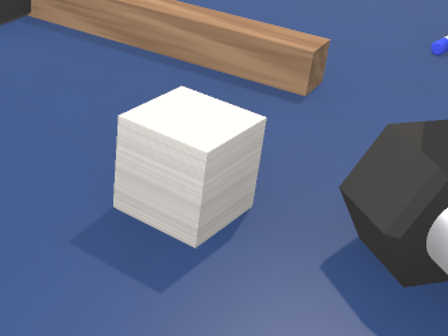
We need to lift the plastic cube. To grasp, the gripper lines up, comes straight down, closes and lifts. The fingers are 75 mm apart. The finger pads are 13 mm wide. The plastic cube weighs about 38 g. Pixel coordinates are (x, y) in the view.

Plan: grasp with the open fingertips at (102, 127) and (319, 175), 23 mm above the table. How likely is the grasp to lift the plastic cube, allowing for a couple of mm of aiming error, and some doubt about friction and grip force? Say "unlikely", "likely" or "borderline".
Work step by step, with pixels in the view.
Way in: clear.
The fingers overlap it by 12 mm from their tips.
Width at the pads: 39 mm
Once gripped, the pads press on it about 15° from head-on.
Weight: about 38 g
Center of mass: (188, 163), 1 mm horizontally from the middle of where it's gripped
The pads can hold that.
Answer: likely
